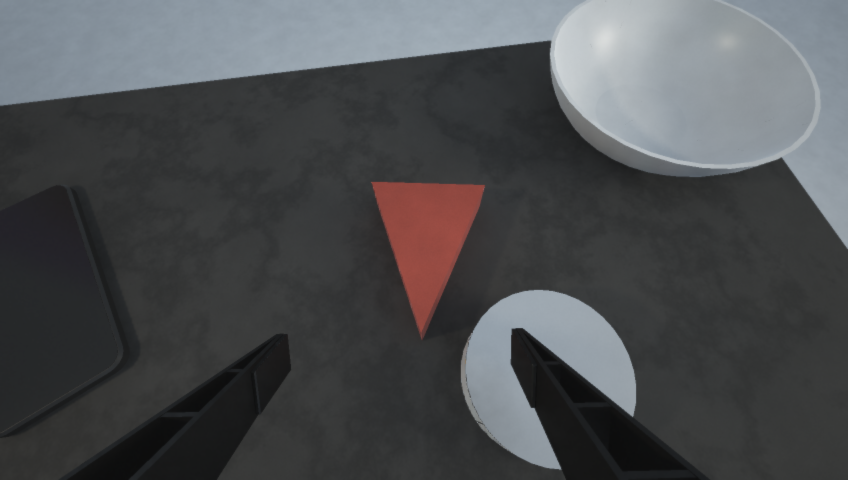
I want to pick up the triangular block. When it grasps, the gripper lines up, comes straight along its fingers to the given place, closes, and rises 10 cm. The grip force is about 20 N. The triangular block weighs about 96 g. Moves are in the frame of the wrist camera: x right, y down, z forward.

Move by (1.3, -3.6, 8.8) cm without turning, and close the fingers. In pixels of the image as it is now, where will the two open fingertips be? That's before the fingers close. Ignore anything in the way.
(366, 247) and (496, 244)

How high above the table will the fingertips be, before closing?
2.8 cm

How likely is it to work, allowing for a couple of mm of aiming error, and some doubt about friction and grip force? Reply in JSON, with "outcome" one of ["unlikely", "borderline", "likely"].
{"outcome": "borderline"}
